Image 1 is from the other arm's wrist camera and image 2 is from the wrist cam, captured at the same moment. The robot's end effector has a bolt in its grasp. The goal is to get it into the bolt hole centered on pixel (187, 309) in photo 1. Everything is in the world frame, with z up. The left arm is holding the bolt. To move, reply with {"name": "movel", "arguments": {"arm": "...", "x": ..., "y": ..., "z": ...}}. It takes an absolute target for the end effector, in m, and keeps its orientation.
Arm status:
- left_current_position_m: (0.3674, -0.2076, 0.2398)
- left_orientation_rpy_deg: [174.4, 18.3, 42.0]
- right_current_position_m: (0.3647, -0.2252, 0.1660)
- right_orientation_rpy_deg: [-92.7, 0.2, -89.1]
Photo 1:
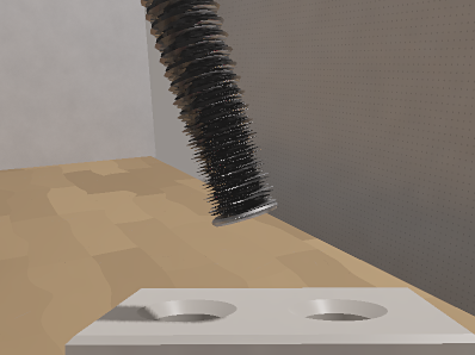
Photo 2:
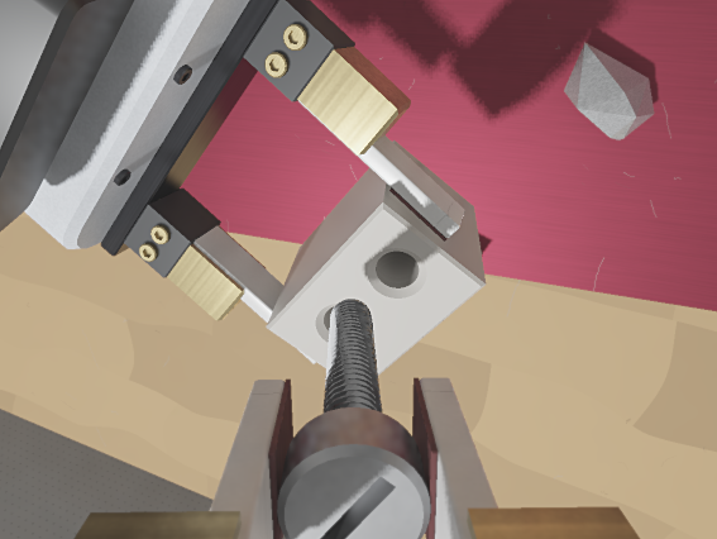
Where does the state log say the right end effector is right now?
(0.3647, -0.2252, 0.1660)
